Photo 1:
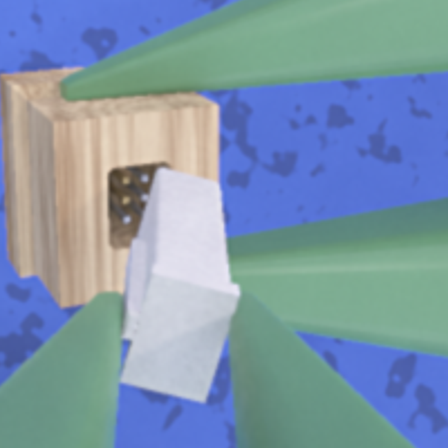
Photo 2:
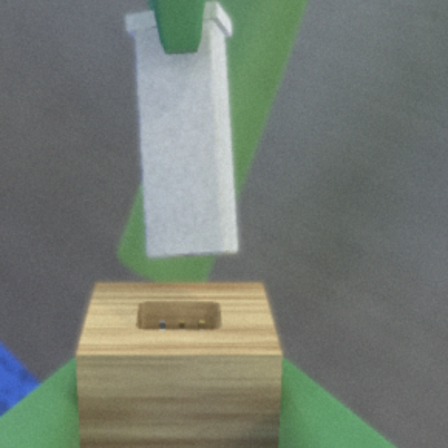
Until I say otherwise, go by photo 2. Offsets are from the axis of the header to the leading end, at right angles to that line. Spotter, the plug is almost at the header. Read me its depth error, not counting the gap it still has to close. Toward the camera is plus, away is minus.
+1.6 mm
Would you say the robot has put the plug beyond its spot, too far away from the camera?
No
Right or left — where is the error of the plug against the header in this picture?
Right
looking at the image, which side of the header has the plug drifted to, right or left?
right
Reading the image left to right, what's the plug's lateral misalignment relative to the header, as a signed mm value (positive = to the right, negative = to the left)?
+1.7 mm
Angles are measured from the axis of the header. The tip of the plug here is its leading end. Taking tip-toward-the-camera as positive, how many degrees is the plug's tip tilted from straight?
21 degrees
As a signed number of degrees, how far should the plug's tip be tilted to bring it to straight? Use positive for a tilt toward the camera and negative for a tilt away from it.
-21°
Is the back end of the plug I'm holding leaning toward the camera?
No.
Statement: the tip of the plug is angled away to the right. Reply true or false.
true
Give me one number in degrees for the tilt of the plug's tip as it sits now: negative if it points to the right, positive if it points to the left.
-4°
